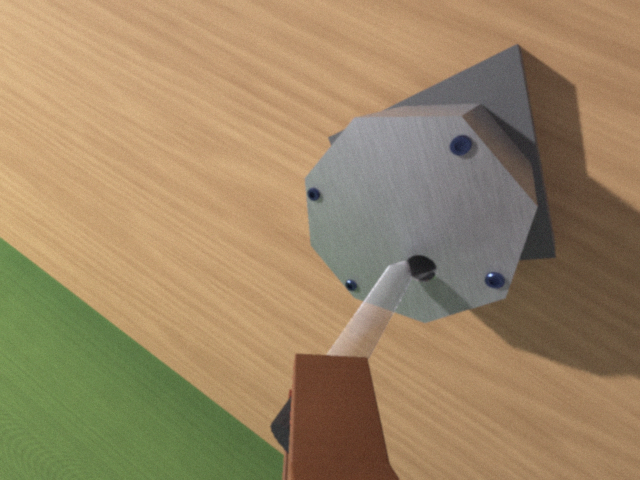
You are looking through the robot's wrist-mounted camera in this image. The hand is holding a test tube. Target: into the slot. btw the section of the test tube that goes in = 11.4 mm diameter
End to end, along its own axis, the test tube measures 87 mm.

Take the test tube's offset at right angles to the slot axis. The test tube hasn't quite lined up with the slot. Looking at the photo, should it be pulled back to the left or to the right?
It should be pulled back to the right.

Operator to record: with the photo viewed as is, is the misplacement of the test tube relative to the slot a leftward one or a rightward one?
Leftward

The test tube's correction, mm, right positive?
7 mm
